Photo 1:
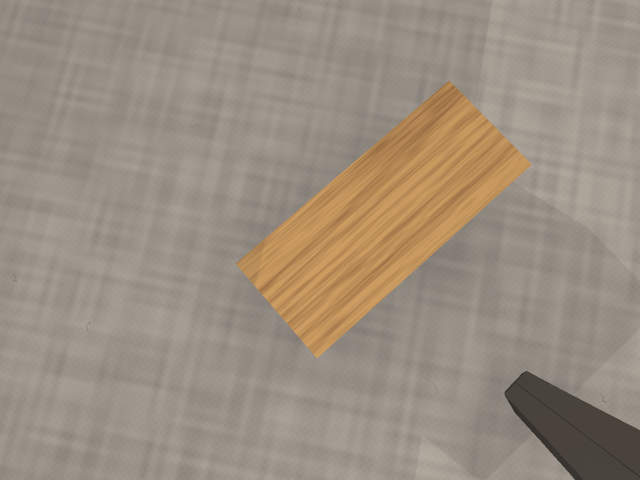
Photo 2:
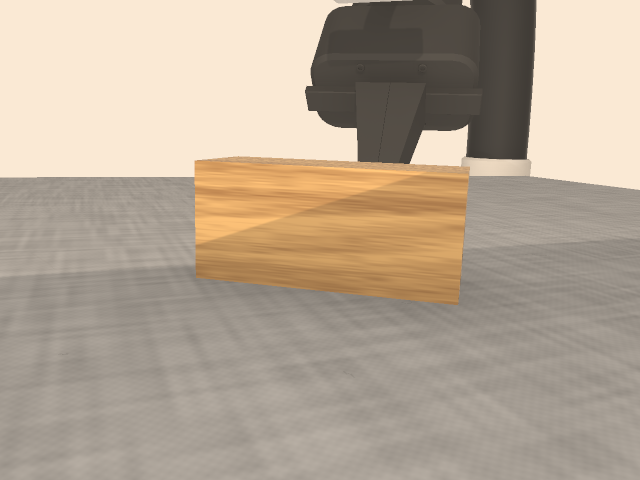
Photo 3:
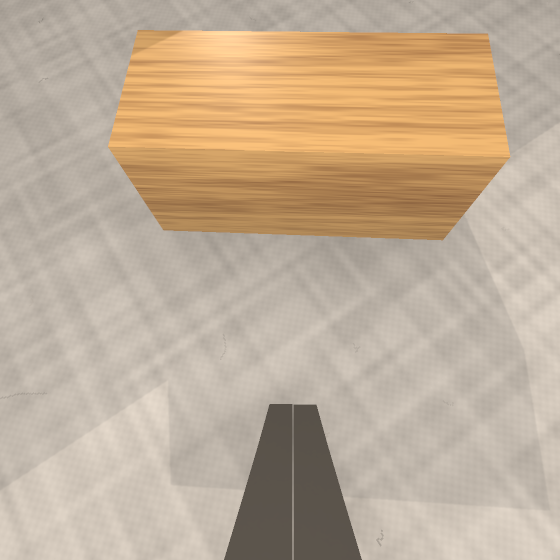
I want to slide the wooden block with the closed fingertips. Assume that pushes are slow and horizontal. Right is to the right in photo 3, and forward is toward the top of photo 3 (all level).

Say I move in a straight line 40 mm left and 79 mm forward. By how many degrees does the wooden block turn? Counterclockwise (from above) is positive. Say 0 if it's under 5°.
-26

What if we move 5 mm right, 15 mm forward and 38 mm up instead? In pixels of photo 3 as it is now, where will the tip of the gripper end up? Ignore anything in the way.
(322, 328)
